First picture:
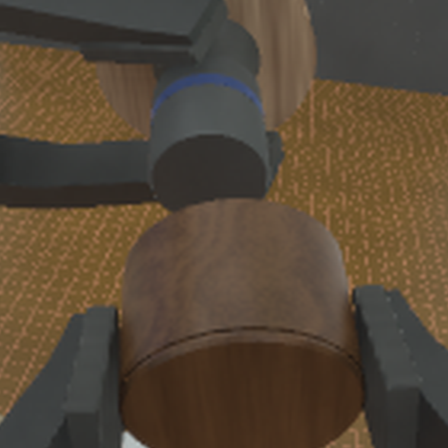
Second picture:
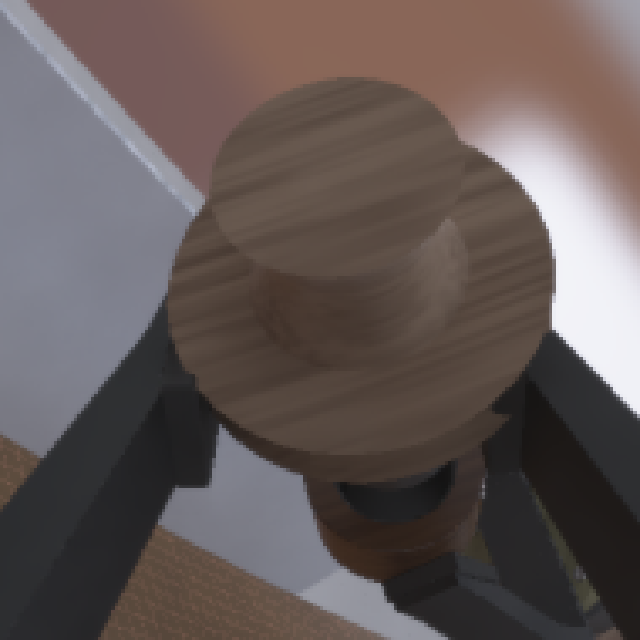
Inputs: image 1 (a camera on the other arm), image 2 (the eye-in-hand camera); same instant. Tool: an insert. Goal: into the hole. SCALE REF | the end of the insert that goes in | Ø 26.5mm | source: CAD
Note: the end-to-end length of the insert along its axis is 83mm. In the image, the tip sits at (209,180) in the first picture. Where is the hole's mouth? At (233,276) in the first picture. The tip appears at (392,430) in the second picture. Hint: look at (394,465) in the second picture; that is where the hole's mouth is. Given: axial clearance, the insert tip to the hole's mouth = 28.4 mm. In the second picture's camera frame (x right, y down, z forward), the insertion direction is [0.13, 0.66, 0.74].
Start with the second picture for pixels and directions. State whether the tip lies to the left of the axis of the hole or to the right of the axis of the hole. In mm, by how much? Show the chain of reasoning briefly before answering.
Tip at (392,430), hole at (394,465)
Gap along the axis ≈ 28.4 mm
Pushed straight in, it lands at (395,479)
Its miss has a component of 0.3 px to the right
Scale that way ≈ 4.4 px/mm
Offset = 0.3 / 4.4 = 0.1 mm
Answer: Right, 0.1 mm
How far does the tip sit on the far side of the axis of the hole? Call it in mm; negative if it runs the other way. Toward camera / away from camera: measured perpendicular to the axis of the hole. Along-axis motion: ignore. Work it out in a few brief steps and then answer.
The second picture: tip at (392,430), hole at (394,465)
The first picture: tip at (209,180), hole at (233,276)
Let g be the gap along the axis, d the offset away from the second picture's camera, and s the offset to the right in the second picture
s ≈ 0.1 mm
In the second picture it looks 7.0 mm out along the axis: 0.37 g + 0.93 d = 7.0
In the first picture it looks 20.9 mm out along the axis: 0.76 g + 0.18 d + 0.63 s = 20.9
Solving: g = 28.3 mm, d = -3.7 mm
Answer: -3.7
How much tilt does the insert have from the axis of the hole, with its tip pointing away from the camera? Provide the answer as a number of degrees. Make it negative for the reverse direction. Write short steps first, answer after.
Tip at (392,430)
50 mm back along its center line: (364,303)
If it were straight, that would be at (384,301)
The difference has a component of 0.6 px further from the camera
At about 5.49 px/mm, that's 0.6 / 5.49 = 0.1 mm
Its tail end leans asin(0.1 / 50) = 0° that way
Answer: 0
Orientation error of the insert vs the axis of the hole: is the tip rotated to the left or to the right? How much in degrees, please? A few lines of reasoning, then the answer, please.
Tip at (392,430)
50 mm back along its center line: (364,303)
If it were straight, that would be at (384,301)
The difference has a component of 19.8 px to the left
At about 6.47 px/mm, that's 19.8 / 6.47 = 3.1 mm
Its tail end leans asin(3.1 / 50) = 4° that way, so its tip points to the right
Answer: Right, 4°
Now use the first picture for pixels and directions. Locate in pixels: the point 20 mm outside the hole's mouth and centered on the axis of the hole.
(227,203)
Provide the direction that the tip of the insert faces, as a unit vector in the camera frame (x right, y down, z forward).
[-0.03, 0.62, -0.79]
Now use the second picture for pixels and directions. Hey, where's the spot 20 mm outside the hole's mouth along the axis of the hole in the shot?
(392,430)
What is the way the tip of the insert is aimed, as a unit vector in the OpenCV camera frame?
[0.19, 0.66, 0.73]
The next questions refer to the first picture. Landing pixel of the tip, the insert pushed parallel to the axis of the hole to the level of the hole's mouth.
(215,280)
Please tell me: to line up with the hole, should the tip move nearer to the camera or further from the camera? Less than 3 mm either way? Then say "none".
none
